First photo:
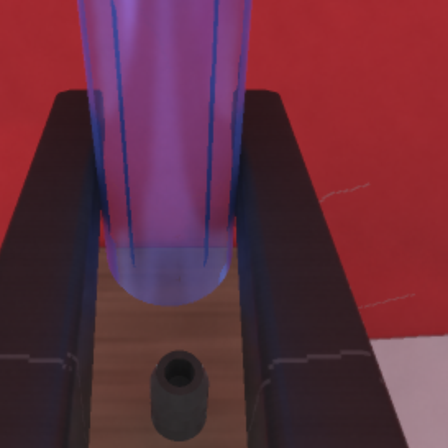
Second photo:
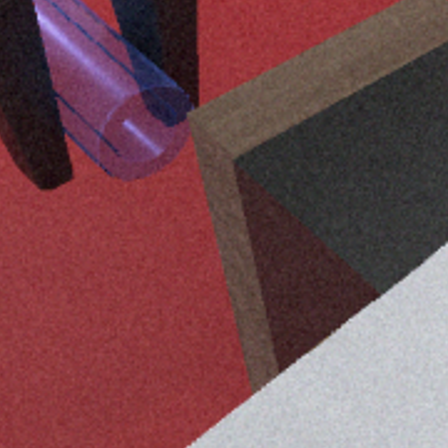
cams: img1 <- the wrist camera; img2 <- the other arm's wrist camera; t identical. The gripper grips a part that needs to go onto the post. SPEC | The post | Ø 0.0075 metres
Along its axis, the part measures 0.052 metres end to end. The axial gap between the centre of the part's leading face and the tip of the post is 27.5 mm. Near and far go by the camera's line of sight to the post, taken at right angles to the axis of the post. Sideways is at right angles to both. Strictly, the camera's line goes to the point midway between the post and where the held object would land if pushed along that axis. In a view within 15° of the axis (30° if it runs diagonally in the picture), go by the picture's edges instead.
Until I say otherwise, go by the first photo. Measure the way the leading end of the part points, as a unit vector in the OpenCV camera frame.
[0.01, 0.67, 0.74]
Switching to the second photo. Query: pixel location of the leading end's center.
(147, 133)
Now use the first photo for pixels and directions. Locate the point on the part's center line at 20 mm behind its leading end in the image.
(167, 124)
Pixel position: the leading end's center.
(169, 250)
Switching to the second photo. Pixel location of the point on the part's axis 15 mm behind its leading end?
(81, 73)
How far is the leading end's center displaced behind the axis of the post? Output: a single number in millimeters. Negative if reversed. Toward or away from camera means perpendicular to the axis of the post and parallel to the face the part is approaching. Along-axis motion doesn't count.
-1
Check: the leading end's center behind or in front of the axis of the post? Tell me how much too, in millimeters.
1 mm in front
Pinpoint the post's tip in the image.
(289, 249)
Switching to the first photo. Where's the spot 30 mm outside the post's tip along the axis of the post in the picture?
(182, 237)
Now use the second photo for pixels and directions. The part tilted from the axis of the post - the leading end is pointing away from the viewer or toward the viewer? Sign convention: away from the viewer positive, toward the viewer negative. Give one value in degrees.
1
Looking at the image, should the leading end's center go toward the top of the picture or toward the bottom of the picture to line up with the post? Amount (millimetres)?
1 mm up
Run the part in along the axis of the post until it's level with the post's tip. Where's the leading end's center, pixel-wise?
(279, 255)
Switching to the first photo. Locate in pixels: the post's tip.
(179, 372)
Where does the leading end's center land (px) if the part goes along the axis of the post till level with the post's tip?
(169, 372)
